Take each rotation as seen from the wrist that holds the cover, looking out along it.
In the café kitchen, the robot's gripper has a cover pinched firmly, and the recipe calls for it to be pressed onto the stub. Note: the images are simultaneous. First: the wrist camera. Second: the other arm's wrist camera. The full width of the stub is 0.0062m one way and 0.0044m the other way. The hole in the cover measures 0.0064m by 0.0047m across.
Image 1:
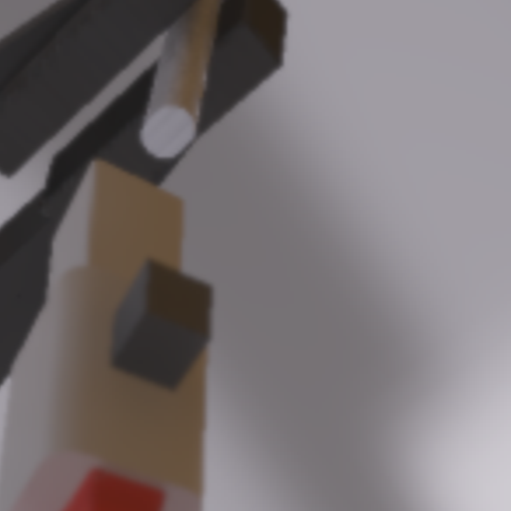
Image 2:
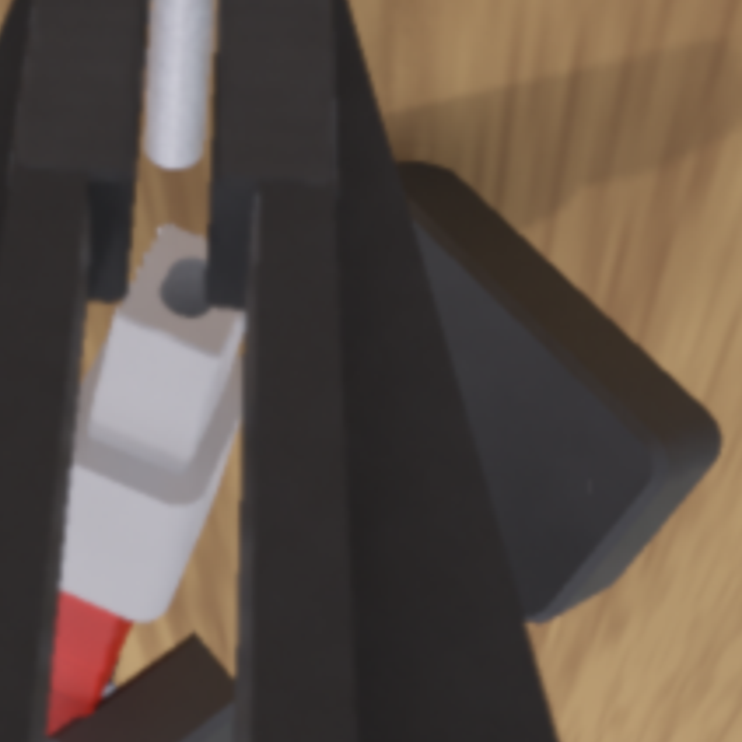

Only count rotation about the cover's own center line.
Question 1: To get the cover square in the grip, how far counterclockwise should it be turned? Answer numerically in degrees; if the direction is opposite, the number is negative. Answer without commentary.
29
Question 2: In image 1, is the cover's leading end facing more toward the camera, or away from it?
Away
